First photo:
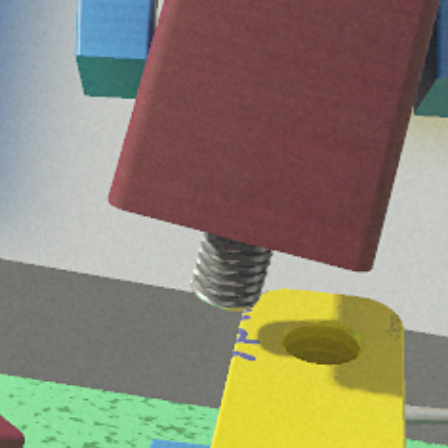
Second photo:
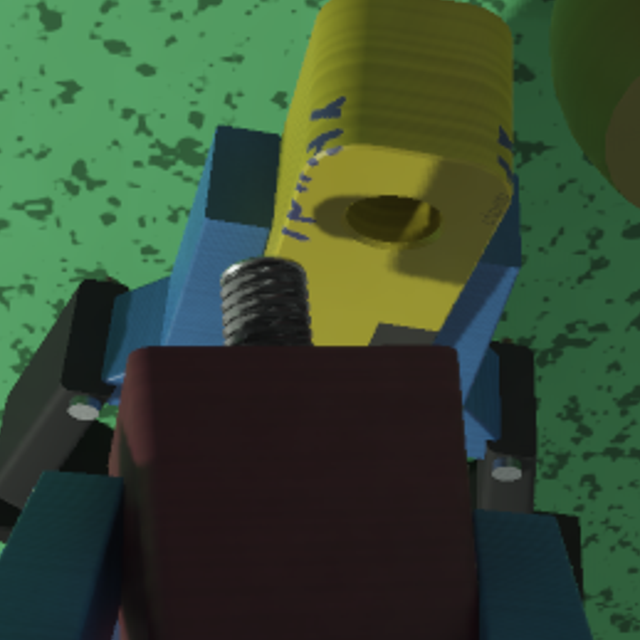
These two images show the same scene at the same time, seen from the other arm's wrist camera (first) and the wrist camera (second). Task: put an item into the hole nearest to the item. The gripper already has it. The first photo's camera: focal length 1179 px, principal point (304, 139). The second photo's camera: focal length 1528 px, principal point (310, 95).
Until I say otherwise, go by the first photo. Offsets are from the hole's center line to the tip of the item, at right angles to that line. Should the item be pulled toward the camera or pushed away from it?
pushed

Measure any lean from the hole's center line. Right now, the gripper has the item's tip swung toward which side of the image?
Left

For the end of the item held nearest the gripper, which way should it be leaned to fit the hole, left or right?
left

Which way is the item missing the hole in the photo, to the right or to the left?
It's missing it to the left.

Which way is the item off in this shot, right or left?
It's off to the left.
